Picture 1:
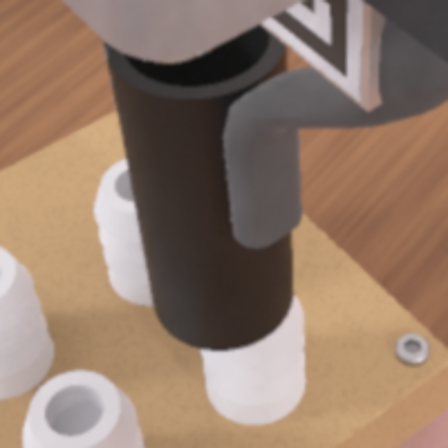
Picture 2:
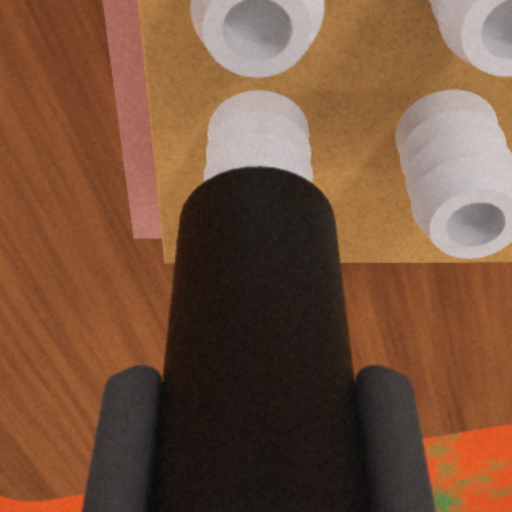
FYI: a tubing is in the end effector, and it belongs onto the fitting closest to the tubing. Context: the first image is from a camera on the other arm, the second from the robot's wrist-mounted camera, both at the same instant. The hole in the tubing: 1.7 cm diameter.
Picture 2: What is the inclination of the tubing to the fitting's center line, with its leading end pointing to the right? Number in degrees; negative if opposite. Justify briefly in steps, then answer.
Leading end at [257, 226]
30 mm back along its center line: [258, 417]
If it were straight, that would be at [256, 416]
The difference has a component of 1.6 px to the right
At about 9.6 px/mm, that's 1.6 / 9.6 = 0.2 mm
Its tail end leans asin(0.2 / 30) = 0° that way
Answer: 0
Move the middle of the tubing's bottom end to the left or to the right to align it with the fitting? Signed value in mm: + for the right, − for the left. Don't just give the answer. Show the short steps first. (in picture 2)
Leading end at [257, 226], fitting at [258, 225]
Gap along the axis ≈ 5.3 mm
Pushed straight on, it lands at [257, 201]
Its miss has a component of 1.3 px to the left
Scale that way ≈ 7.14 px/mm
Offset = 1.3 / 7.14 = 0.2 mm
Answer: 0.2
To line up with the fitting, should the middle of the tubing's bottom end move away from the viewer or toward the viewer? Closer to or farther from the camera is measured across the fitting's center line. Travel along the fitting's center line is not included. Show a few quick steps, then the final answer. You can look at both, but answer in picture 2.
Picture 2: leading end at [257, 226], fitting at [258, 225]
Picture 1: leading end at [223, 293], fitting at [248, 299]
Let g be the gap along the axis, d the offset away from picture 2's camera, and s the offset to the right in picture 2
s ≈ -0.2 mm
In picture 2 it looks 0.1 mm out along the axis: 0.66 g + 0.75 d = 0.1
In picture 1 it looks -3.7 mm across the axis (right is positive): 0.84 d - 0.54 s = -3.7
Solving: g = 5.3 mm, d = -4.5 mm
Answer: Away
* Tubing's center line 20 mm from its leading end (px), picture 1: [213, 202]
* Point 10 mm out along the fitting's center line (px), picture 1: [245, 257]
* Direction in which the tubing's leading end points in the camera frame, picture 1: [0.03, 0.68, 0.73]
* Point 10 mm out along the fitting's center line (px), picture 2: [258, 275]
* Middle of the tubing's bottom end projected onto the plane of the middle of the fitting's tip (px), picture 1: [225, 314]
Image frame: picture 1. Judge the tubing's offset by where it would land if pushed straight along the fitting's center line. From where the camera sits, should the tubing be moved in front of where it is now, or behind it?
behind
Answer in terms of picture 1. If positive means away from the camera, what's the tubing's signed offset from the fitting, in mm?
-2.5 mm
